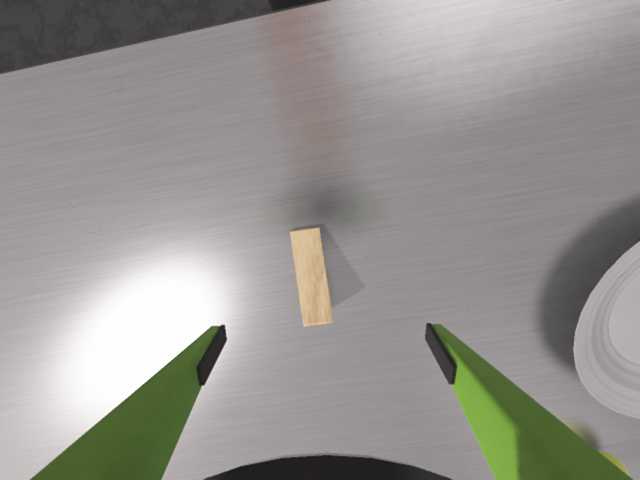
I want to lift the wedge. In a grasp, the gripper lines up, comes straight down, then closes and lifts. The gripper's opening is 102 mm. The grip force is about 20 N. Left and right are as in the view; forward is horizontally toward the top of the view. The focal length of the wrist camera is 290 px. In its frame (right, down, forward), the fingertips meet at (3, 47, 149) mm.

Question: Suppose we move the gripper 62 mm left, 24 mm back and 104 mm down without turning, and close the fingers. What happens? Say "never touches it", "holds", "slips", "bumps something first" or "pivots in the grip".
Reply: bumps something first

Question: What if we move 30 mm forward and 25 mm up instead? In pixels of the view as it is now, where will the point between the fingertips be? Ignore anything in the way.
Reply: (326, 305)

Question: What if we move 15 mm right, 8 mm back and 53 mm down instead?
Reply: (346, 295)

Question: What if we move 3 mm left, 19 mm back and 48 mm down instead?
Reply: (320, 312)

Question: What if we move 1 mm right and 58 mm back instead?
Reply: (326, 417)

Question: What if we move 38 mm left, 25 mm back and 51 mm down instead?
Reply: (270, 317)

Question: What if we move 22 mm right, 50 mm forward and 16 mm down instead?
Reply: (368, 229)

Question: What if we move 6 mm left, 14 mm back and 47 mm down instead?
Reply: (315, 307)
